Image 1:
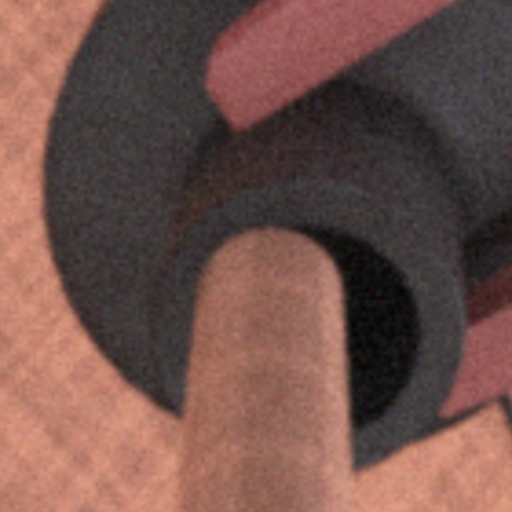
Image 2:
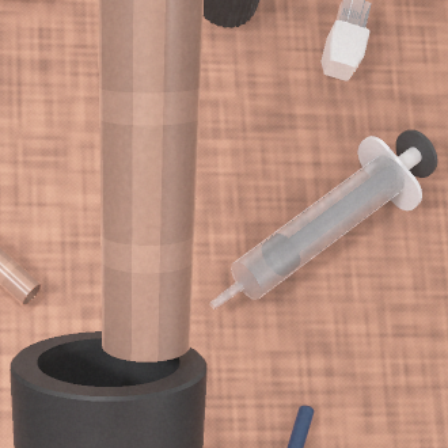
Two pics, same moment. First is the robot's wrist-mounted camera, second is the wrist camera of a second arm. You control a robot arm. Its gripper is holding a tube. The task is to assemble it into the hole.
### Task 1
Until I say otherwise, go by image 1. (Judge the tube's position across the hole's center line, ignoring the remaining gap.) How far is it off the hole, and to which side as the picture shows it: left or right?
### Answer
3 mm to the left
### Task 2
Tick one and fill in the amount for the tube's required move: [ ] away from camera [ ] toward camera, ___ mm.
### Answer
Away from camera, 3 mm
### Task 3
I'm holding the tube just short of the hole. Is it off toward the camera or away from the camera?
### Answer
It's off toward the camera.
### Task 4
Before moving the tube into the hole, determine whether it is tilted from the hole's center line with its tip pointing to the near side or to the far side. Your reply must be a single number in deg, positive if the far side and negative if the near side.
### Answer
1
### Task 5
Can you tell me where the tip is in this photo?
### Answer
[269, 298]
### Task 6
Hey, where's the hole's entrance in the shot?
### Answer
[305, 336]
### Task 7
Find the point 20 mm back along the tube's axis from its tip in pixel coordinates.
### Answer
[266, 392]
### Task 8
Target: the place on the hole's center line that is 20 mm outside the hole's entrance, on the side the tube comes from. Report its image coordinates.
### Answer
[295, 437]
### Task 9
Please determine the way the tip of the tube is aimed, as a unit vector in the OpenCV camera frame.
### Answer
[0.06, -0.45, 0.89]
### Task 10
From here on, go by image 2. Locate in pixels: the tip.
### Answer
[145, 345]
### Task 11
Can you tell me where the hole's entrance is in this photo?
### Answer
[108, 360]
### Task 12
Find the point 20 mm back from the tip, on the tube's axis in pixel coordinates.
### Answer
[148, 177]
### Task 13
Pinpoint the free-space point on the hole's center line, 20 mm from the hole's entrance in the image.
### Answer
[108, 193]
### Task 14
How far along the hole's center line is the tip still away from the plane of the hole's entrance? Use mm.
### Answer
2 mm
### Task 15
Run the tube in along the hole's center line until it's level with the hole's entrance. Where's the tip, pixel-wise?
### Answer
[145, 360]
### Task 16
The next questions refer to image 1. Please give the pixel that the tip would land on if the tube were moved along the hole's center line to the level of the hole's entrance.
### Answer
[271, 289]
